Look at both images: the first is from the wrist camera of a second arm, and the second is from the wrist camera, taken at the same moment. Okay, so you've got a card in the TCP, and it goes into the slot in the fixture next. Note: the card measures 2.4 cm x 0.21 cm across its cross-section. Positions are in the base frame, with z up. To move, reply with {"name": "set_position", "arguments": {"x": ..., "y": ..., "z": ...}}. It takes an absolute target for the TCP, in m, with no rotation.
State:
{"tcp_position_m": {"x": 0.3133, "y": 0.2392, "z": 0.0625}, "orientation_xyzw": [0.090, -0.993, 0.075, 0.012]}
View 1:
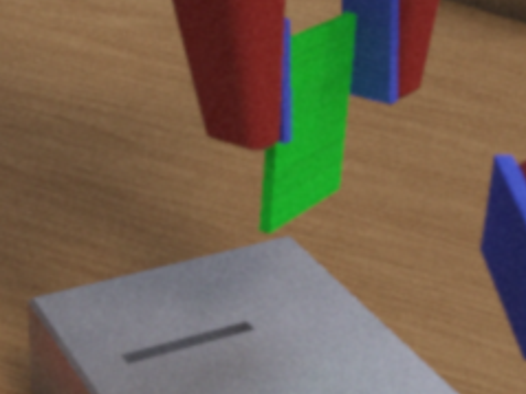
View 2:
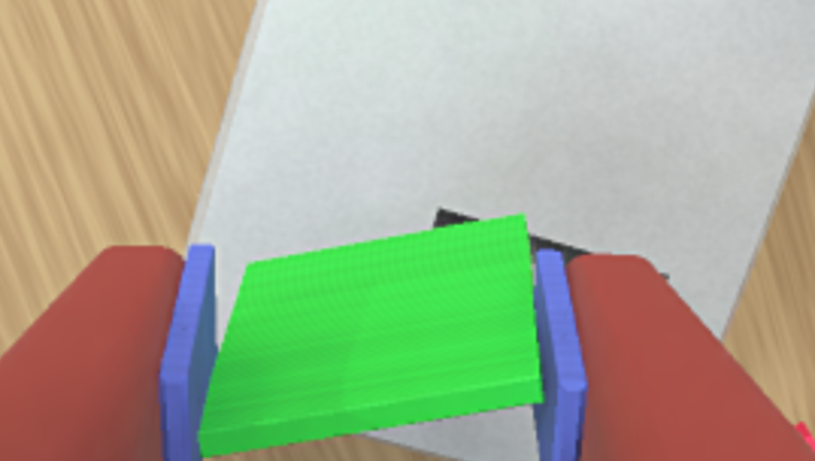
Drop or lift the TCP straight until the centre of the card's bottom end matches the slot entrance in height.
{"name": "set_position", "arguments": {"x": 0.3133, "y": 0.2392, "z": 0.0387}}

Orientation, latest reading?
[0.090, -0.993, 0.075, 0.012]
